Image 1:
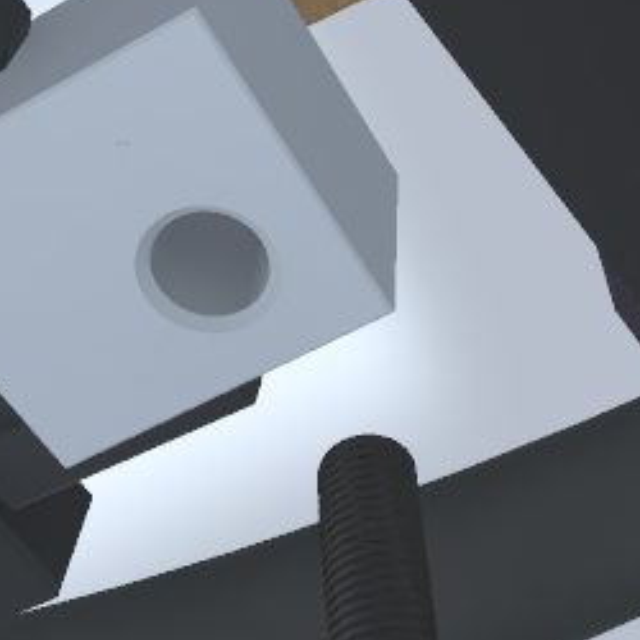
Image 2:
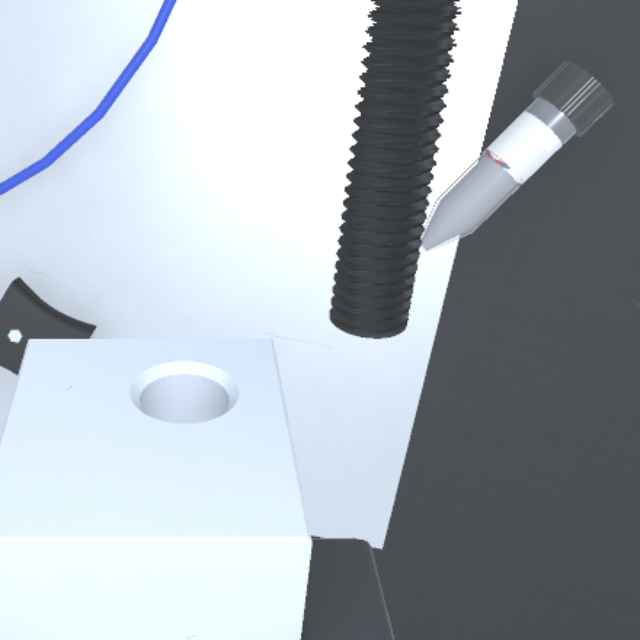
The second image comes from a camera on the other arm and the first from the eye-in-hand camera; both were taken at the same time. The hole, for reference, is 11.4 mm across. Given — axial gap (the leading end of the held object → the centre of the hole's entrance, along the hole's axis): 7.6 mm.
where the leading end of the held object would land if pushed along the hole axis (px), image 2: (360, 372)
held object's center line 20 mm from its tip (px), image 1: (377, 609)
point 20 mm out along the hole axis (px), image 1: (181, 388)
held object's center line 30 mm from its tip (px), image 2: (404, 75)

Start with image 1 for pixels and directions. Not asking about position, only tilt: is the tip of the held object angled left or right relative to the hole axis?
left

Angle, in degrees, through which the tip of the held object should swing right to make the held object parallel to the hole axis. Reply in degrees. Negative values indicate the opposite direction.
4

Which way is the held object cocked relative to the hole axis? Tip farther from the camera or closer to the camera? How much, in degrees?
farther, 1°

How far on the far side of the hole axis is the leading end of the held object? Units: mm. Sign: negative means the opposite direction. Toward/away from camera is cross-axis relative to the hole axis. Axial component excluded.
15.6

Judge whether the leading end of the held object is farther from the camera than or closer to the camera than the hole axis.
farther
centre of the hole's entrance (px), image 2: (184, 390)
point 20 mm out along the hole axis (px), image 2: (185, 246)
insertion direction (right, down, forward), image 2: [0.00, 0.85, 0.53]
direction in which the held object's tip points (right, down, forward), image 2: [-0.03, 0.88, 0.47]
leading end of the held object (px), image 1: (367, 472)
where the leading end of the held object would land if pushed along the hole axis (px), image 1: (369, 427)
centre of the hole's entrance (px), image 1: (208, 271)
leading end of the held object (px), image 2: (367, 322)

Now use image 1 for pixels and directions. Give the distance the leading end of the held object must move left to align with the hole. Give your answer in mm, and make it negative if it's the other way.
17.5

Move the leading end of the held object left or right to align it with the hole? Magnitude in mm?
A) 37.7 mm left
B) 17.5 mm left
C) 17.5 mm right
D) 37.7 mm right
B
